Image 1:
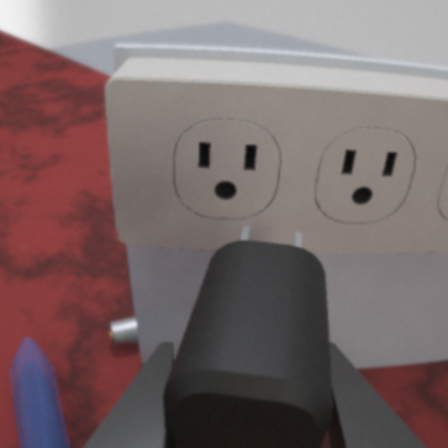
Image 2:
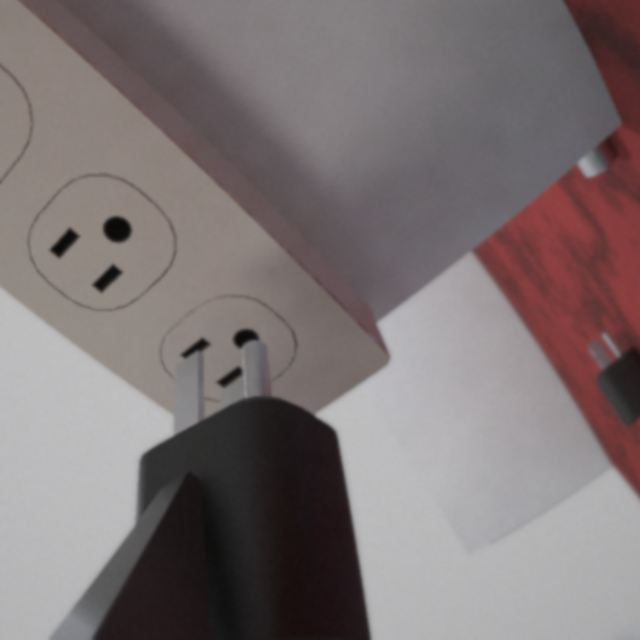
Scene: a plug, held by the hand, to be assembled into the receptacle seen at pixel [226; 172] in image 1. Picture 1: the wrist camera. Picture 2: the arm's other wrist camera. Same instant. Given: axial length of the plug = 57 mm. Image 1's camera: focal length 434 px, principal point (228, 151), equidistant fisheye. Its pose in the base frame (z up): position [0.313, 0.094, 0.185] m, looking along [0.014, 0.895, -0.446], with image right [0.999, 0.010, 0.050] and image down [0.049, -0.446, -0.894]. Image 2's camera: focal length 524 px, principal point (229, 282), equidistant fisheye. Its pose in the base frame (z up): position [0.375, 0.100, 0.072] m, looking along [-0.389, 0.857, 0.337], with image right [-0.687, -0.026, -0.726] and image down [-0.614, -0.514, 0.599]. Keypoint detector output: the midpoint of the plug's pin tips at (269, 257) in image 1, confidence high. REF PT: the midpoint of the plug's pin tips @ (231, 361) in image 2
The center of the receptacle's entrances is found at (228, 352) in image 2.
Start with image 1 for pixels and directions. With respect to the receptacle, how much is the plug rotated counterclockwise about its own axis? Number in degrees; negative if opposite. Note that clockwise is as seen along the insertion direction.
0

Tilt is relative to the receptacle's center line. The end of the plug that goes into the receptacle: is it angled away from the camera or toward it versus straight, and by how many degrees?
Away from the camera, 8°

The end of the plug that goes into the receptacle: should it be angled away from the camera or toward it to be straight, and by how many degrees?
Toward the camera, 8°

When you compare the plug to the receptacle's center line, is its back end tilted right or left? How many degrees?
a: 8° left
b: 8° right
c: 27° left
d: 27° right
a

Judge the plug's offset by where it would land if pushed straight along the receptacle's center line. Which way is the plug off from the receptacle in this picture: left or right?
right

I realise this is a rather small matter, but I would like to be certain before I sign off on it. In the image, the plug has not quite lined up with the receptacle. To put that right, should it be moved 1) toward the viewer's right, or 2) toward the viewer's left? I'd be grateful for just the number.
2

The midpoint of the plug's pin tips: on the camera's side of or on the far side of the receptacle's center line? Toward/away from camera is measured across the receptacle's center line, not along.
Far side

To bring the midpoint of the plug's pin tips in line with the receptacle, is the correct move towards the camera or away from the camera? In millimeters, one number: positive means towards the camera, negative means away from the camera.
12.3
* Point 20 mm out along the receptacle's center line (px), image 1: (225, 213)
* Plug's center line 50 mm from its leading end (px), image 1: (245, 418)
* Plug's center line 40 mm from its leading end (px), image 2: (242, 562)
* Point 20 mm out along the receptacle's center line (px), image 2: (230, 409)
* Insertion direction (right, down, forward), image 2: [-0.03, -0.51, 0.86]
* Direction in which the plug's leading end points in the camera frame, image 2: [-0.04, -0.67, 0.74]
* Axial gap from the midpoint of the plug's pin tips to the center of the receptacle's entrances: 22.8 mm
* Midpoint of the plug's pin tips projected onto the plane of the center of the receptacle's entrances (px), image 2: (228, 297)
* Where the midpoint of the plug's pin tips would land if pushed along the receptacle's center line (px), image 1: (264, 207)

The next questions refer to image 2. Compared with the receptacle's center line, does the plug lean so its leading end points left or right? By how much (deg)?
0°
